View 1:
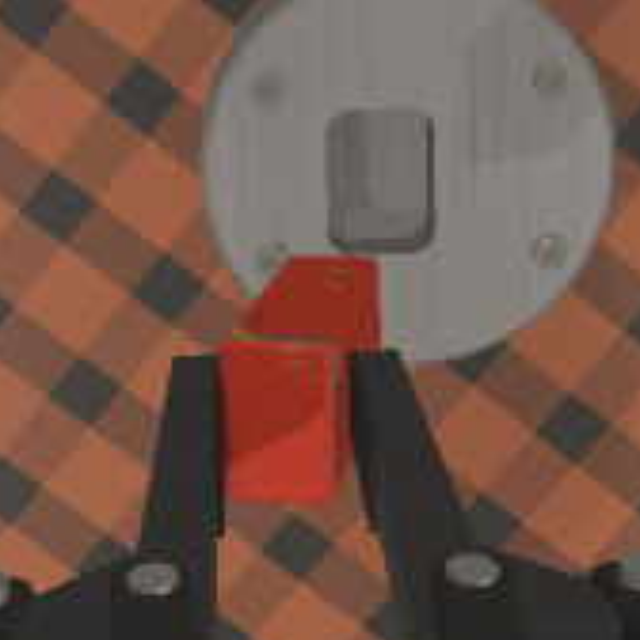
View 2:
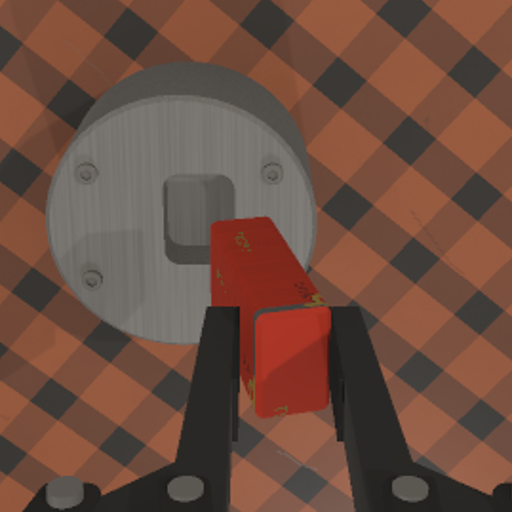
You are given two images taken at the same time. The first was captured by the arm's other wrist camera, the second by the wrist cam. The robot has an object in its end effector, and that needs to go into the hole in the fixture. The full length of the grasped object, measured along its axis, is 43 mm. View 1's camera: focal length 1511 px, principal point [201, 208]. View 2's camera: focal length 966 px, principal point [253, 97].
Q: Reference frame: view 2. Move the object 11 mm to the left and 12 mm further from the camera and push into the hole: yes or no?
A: No. Swing the object's back end 13° to the left, pivoting on its leading end. Then make that move, and push it straight in.
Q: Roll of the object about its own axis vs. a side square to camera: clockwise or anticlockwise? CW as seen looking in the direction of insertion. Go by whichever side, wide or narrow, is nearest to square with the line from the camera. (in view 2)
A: clockwise
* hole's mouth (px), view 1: [380, 182]
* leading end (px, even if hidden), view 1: [334, 323]
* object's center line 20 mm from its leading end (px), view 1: [309, 366]
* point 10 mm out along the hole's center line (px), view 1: [386, 194]
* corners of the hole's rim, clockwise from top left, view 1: [325, 111], [434, 107], [435, 252], [328, 256]
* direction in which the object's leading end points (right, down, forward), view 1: [0.25, -0.22, 0.94]
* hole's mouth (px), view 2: [199, 219]
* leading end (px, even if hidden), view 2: [240, 261]
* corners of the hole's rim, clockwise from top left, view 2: [162, 174], [234, 174], [235, 264], [164, 264]
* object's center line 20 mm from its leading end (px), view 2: [263, 305]
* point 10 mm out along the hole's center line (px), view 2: [197, 235]
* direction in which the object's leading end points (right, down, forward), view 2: [-0.23, -0.27, 0.93]
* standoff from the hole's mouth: 48 mm
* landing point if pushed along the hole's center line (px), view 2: [242, 180]
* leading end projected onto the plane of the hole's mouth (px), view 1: [315, 246]
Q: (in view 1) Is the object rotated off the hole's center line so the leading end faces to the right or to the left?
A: right
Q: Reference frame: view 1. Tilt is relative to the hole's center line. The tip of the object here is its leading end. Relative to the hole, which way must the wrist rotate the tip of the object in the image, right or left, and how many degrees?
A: Left, 14 degrees
